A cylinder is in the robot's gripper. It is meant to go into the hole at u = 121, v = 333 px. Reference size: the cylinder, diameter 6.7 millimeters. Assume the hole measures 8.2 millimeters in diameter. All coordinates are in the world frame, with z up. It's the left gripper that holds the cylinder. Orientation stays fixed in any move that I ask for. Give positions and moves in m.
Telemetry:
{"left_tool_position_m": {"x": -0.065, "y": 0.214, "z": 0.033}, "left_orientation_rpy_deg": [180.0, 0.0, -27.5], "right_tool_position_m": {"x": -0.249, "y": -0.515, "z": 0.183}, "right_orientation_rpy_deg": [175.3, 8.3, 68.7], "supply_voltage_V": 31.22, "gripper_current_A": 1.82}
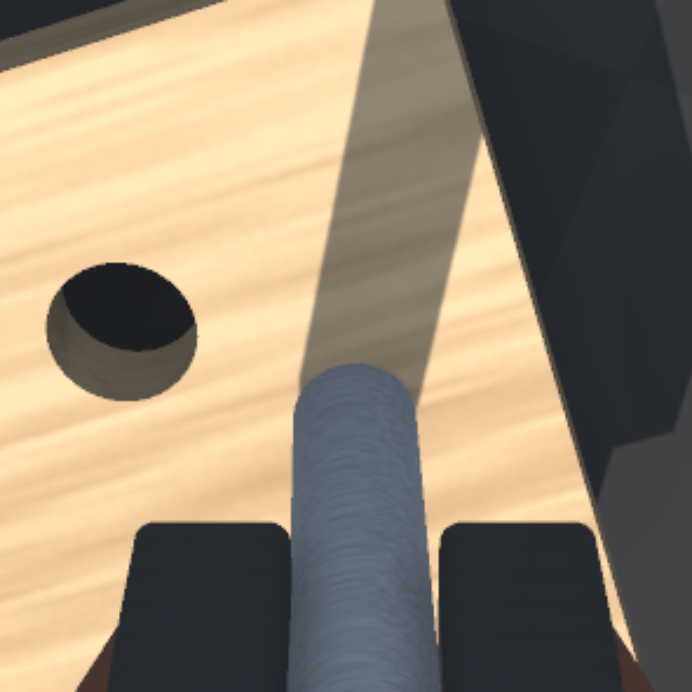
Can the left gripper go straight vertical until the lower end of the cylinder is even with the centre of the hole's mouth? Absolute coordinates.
{"x": -0.065, "y": 0.214, "z": 0.033}
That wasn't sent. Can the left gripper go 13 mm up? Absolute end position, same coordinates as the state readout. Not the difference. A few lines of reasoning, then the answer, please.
Now at {"x": -0.065, "y": 0.214, "z": 0.033}
Move by {"x": 0.000, "y": 0.000, "z": 0.013}
x: -0.065 + 0.000 = -0.065
y: 0.214 + 0.000 = 0.214
z: 0.033 + 0.013 = 0.046
Final answer: {"x": -0.065, "y": 0.214, "z": 0.046}
